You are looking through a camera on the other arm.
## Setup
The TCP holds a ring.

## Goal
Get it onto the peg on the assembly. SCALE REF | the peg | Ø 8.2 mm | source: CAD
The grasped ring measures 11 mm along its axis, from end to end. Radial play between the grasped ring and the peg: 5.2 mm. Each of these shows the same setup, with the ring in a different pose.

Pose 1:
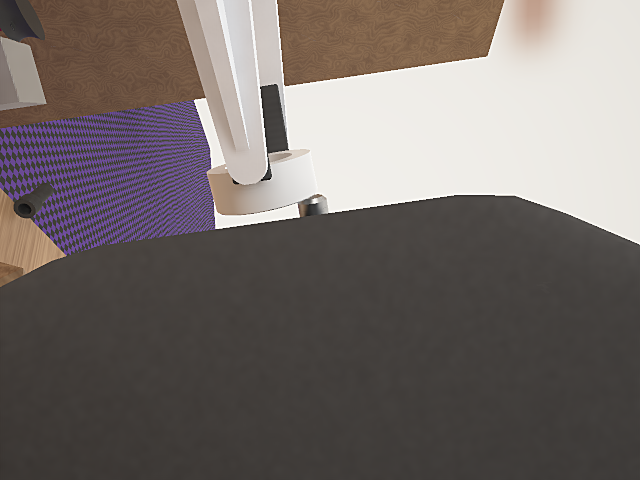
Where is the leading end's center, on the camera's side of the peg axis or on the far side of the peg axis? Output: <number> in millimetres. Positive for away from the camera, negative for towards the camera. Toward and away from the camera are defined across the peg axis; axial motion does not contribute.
2.6
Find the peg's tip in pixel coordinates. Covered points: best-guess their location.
(311, 196)
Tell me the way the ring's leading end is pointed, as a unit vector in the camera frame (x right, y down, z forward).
[0.19, 0.94, 0.29]

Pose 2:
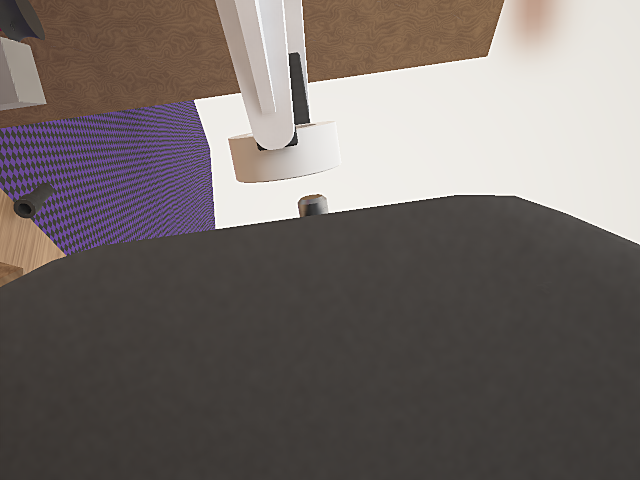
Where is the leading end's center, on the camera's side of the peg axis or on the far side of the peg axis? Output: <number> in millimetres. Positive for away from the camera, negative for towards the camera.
-0.3
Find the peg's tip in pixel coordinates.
(311, 196)
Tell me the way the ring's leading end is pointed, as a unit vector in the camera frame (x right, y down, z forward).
[0.15, 0.95, 0.28]

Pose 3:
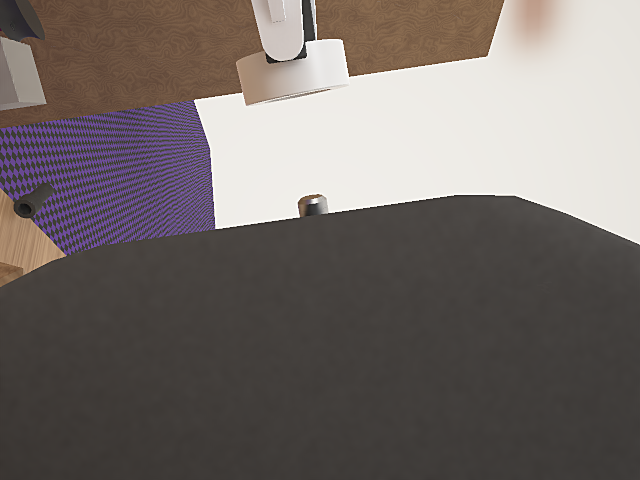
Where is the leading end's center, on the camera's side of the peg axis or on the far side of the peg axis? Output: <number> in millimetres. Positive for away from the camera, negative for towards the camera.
5.1
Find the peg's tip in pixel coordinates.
(311, 196)
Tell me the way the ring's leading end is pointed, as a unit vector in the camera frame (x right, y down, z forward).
[0.19, 0.95, 0.26]
